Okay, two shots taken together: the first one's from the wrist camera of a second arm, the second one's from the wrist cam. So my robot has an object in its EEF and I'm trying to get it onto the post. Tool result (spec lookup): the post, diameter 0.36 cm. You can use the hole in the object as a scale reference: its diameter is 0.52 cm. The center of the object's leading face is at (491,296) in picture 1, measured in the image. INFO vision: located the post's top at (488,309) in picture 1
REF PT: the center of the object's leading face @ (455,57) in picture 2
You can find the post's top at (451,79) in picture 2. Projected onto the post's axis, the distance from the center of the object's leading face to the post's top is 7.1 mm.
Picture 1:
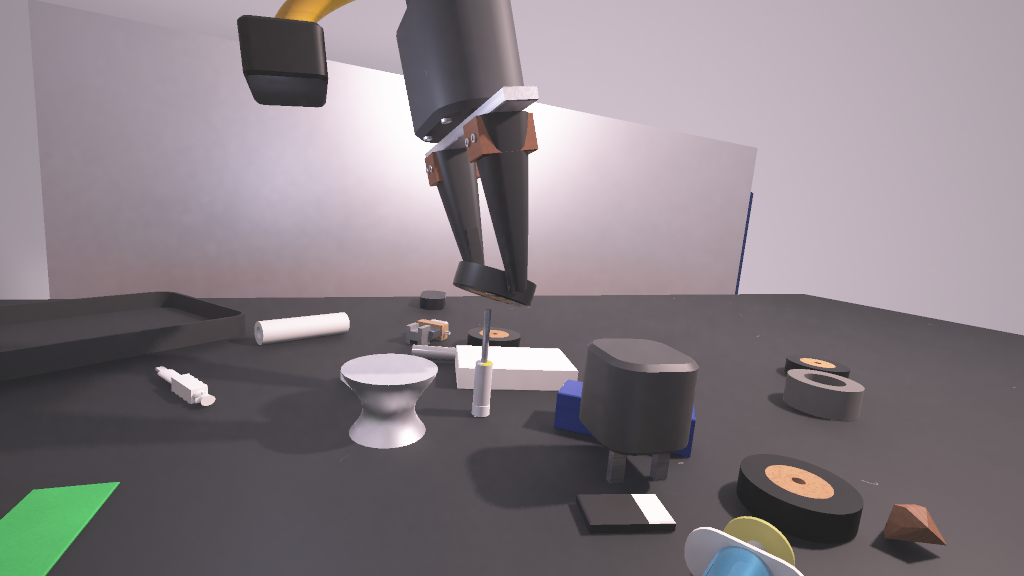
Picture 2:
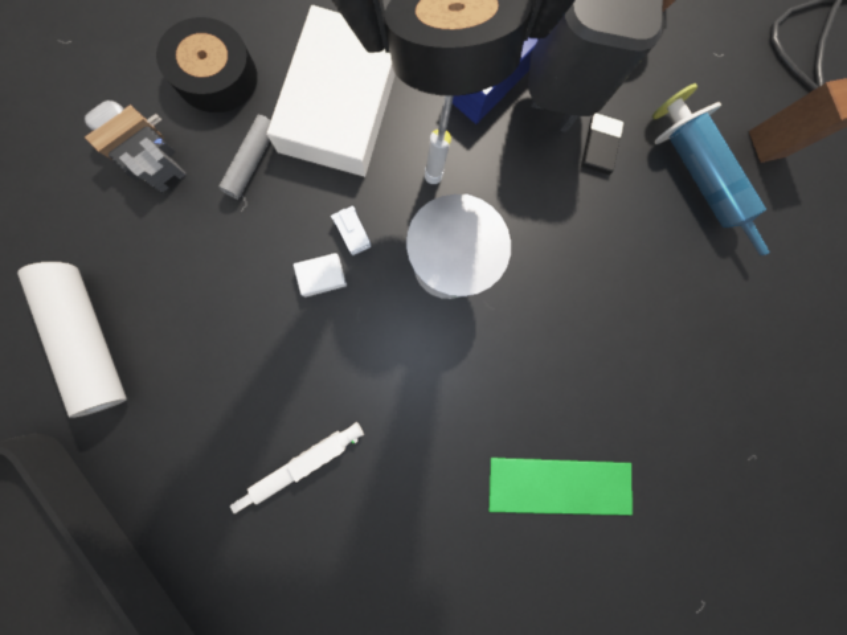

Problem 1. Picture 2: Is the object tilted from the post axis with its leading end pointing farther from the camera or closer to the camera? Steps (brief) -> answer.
Leading end at (455,57)
10 mm back along its center line: (456,19)
If it were straight, that would be at (461,25)
The difference has a component of 7.3 px farther from the camera
At about 2.79 px/mm, that's 7.3 / 2.79 = 2.6 mm
Its top leans asin(2.6 / 10) = 15° that way, so its leading end points closer to the camera
Final answer: Closer
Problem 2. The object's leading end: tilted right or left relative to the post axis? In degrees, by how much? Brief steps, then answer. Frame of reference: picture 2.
Leading end at (455,57)
10 mm back along its center line: (456,19)
If it were straight, that would be at (461,25)
The difference has a component of 6.2 px left
At about 3.23 px/mm, that's 6.2 / 3.23 = 1.9 mm
Its top leans asin(1.9 / 10) = 11° that way, so its leading end points right
Final answer: Right, 11 deg
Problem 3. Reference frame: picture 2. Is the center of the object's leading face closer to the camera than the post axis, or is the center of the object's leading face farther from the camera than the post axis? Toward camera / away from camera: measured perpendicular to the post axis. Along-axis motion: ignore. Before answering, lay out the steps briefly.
Picture 2: leading end at (455,57), post at (451,79)
Picture 1: leading end at (491,296), post at (488,309)
Let g be the gap along the axis, d the offset away from picture 2's camera, and s the offset to the right in picture 2
s ≈ -0.3 mm
In picture 2 it looks 5.9 mm out along the axis: 0.72 g + 0.69 d = 5.9
In picture 1 it looks 1.1 mm across the axis (right is positive): 0.98 d + 0.18 s = 1.1
Solving: g = 7.1 mm, d = 1.2 mm
Final answer: Farther
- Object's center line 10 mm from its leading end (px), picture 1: (496,279)
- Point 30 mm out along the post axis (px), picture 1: (492,254)
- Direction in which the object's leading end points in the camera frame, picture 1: [-0.29, 0.95, -0.09]
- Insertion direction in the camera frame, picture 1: [-0.08, 0.98, 0.16]
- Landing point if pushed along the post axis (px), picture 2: (451,76)
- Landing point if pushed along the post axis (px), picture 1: (490,309)
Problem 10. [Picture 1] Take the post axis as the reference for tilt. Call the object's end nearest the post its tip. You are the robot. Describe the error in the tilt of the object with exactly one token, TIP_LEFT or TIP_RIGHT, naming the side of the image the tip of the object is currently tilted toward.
TIP_LEFT
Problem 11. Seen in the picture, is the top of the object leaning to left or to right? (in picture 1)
right
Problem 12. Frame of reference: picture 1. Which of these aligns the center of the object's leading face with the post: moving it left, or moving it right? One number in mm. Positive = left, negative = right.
1.1
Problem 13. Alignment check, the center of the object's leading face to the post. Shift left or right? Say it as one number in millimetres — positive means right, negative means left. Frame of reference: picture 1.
-1.1
